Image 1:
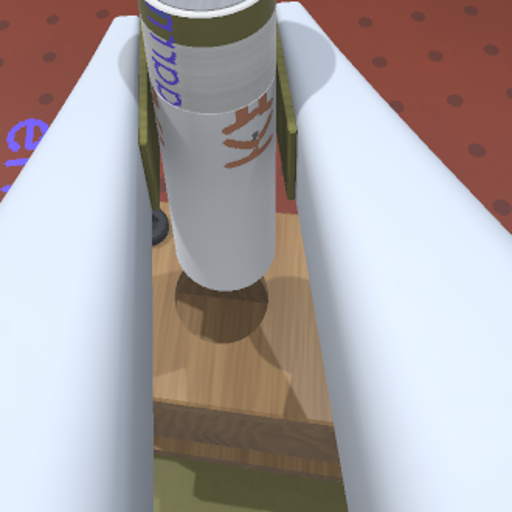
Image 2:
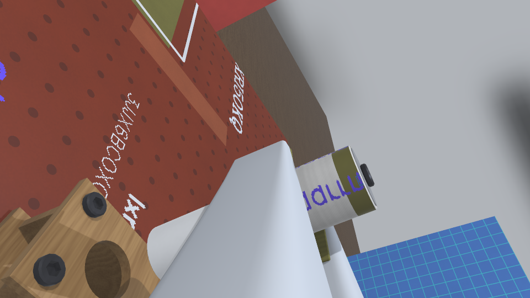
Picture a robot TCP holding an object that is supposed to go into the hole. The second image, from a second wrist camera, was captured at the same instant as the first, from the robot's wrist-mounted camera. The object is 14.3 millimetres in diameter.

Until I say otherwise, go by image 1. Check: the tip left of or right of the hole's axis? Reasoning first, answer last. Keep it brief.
Tip at (225, 245), hole at (221, 295)
Gap along the axis ≈ 16.3 mm
Pushed straight in, it lands at (229, 295)
Its miss has a component of 8.6 px right
Scale that way ≈ 6.29 px/mm
Offset = 8.6 / 6.29 = 1.4 mm
Final answer: right
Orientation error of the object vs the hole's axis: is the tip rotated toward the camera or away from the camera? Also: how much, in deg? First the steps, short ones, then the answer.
Tip at (225, 245)
30 mm back along its center line: (214, 103)
If it were straight, that would be at (214, 119)
The difference has a component of 16.3 px away from the camera
At about 6.93 px/mm, that's 16.3 / 6.93 = 2.4 mm
Its tail end leans asin(2.4 / 30) = 5° that way, so its tip points toward the camera
Final answer: toward, 5°
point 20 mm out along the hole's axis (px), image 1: (214, 232)
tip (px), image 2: (165, 255)
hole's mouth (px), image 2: (109, 269)
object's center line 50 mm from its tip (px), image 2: (364, 176)
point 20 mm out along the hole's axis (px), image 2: (174, 248)
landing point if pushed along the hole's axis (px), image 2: (112, 272)
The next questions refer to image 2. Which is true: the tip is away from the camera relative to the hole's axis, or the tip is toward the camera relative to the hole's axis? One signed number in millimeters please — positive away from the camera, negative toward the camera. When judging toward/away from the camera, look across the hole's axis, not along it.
+1.0
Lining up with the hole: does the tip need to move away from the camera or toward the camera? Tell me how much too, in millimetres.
toward, 1.0 mm
